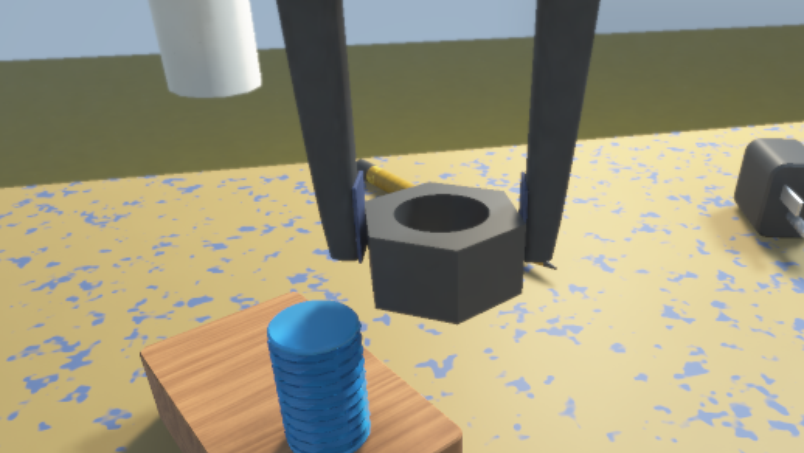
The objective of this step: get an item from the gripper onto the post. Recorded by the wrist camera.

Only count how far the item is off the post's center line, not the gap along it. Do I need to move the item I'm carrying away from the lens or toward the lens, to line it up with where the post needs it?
I need to move it toward the lens.
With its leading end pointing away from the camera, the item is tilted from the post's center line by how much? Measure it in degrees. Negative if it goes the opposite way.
-1
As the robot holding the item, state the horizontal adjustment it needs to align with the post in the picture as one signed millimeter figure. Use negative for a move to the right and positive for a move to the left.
+28.8 mm
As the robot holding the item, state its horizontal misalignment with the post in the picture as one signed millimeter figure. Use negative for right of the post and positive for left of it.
-28.8 mm
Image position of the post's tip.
(313, 323)
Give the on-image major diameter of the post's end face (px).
88
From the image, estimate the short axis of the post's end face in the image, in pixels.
48
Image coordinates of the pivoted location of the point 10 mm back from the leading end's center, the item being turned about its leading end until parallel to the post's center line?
(442, 241)
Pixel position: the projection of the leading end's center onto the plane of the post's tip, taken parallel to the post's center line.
(443, 289)
